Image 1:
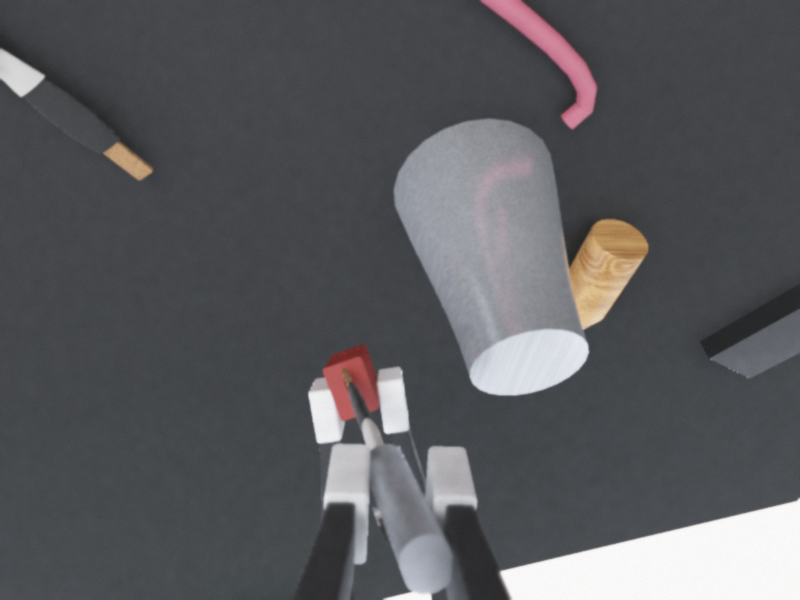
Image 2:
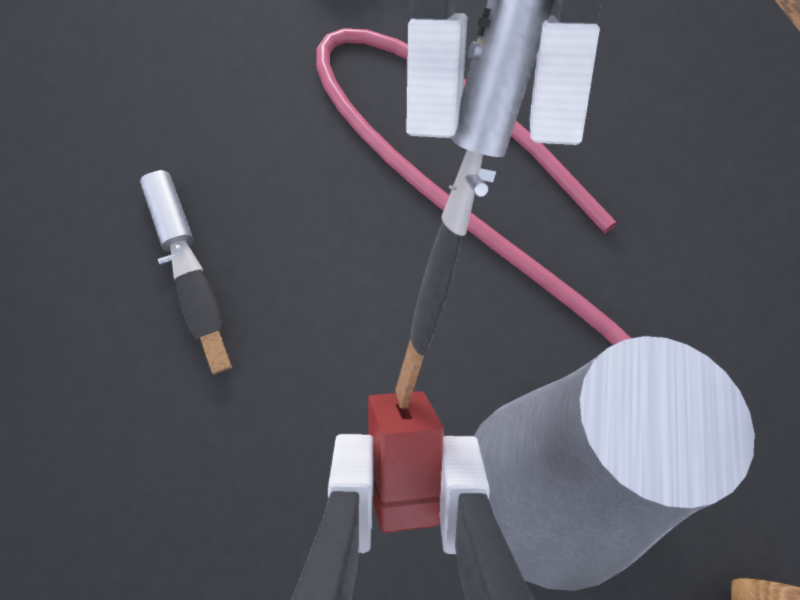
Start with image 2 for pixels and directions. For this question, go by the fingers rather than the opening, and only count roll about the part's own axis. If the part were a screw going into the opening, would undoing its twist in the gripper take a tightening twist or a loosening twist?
It would take a tightening twist of 19 degrees.
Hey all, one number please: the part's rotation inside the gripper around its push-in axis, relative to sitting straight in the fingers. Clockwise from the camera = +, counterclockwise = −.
-19°
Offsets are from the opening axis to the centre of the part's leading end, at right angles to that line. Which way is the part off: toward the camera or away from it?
Away from the camera, 4.0 mm.
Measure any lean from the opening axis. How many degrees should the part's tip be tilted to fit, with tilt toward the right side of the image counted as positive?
13°
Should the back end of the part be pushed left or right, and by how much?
Left, 13°
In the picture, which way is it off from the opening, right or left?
left
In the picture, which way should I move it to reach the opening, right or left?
right
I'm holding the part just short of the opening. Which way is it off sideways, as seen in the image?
Left.
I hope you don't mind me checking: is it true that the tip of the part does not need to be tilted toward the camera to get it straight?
No
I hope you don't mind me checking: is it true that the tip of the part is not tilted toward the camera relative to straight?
Yes
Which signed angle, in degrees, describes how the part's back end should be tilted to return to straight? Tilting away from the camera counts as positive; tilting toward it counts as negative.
+10°
